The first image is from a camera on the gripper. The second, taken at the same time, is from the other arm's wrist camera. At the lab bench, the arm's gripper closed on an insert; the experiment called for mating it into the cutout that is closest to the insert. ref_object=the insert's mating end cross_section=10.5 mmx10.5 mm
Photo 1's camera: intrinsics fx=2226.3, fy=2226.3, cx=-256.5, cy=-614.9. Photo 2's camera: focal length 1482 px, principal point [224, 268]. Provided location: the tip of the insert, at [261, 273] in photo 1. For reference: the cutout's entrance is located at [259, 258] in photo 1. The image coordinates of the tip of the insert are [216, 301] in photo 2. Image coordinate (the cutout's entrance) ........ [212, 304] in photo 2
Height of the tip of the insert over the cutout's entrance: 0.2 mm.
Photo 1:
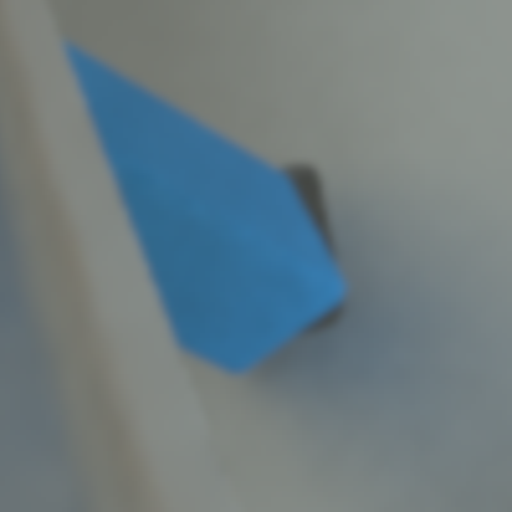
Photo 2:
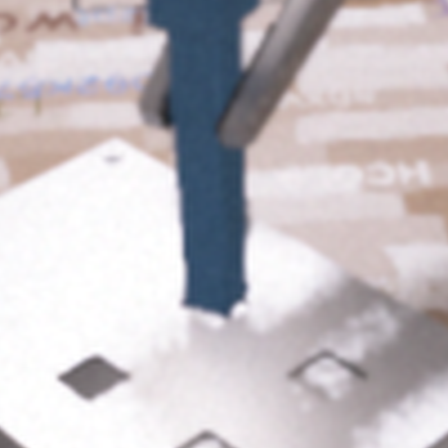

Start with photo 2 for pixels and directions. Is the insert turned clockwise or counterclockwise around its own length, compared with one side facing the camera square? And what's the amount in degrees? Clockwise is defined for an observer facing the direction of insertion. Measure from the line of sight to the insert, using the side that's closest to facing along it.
Unclear from this view: probably between 40° clockwise and 7° clockwise. A closer look or another angle would help.

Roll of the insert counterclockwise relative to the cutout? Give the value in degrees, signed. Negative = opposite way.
19

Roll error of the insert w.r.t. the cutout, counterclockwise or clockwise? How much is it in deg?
counterclockwise, 19°
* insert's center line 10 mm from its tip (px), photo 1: [183, 231]
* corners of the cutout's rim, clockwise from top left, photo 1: [177, 200], [316, 156], [348, 322], [201, 362]
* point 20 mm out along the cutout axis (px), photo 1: [100, 171]
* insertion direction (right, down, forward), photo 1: [0.64, 0.51, 0.57]
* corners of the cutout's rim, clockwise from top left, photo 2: [172, 304], [214, 279], [253, 303], [211, 329]
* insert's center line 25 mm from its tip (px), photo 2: [212, 196]
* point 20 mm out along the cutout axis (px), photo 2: [209, 221]
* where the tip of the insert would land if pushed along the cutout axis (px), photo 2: [216, 301]
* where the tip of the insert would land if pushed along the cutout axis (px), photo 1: [262, 274]

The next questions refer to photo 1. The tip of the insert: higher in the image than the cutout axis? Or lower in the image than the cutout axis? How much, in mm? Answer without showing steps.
lower, 1 mm

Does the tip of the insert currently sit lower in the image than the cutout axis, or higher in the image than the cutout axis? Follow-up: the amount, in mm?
lower, 1 mm
